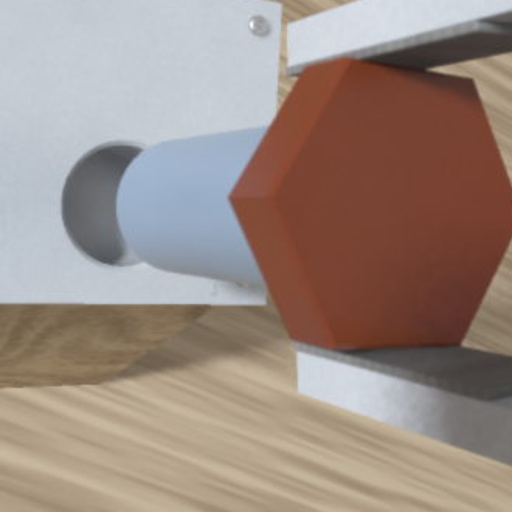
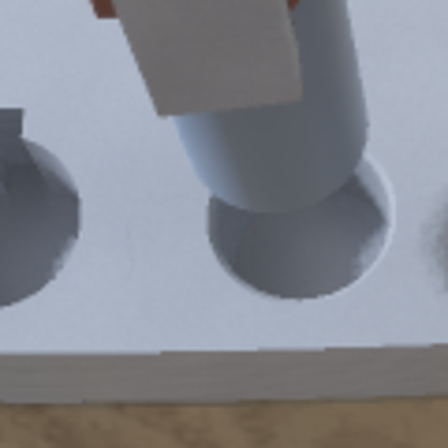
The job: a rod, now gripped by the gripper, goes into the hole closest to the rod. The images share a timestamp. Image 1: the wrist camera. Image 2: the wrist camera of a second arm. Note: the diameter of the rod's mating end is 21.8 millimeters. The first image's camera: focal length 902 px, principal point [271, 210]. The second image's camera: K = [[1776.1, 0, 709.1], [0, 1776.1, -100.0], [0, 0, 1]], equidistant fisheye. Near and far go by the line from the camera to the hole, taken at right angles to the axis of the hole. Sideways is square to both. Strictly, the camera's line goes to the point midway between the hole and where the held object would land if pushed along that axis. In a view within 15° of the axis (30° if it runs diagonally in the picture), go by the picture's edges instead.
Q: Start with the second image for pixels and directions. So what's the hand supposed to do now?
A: It's lined up and straight, so slide it straight in.

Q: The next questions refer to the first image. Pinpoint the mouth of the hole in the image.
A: [125, 205]

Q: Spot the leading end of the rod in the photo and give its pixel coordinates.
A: [174, 206]

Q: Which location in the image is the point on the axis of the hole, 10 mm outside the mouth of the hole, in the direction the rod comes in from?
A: [145, 205]

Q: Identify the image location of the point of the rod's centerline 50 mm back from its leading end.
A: [347, 207]

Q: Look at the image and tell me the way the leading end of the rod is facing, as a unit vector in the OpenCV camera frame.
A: [-0.50, -0.01, 0.87]

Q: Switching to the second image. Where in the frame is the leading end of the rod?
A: [278, 135]

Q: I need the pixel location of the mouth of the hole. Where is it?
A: [301, 214]

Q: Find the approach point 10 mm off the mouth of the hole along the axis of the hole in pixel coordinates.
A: [290, 180]

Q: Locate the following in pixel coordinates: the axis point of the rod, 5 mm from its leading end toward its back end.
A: [272, 115]

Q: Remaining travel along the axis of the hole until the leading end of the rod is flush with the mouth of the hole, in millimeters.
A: 22.3 mm

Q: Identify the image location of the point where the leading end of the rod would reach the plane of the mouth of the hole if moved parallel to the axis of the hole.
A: [301, 213]

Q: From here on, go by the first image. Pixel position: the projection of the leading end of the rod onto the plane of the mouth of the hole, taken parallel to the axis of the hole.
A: [126, 205]
